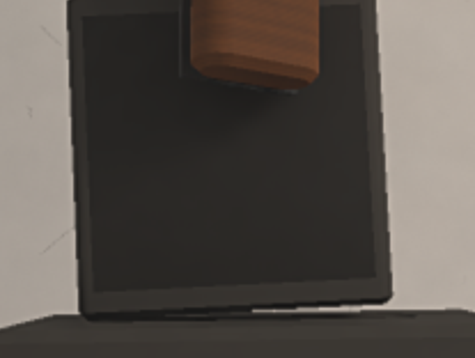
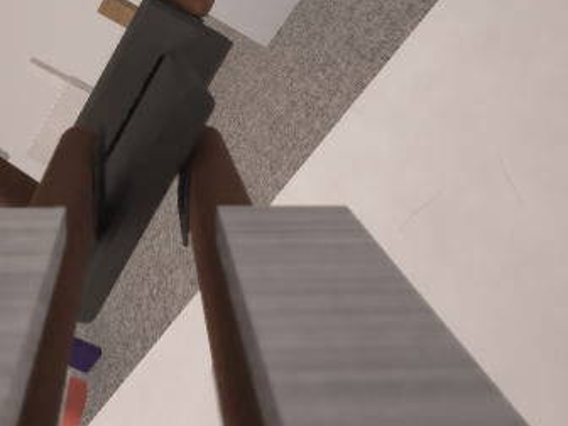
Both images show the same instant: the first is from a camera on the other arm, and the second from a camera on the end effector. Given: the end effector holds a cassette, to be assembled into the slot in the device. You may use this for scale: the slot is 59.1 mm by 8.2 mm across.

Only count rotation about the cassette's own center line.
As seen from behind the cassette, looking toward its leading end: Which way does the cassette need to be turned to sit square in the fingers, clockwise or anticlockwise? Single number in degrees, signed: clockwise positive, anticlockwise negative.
-28
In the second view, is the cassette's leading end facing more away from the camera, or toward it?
Away
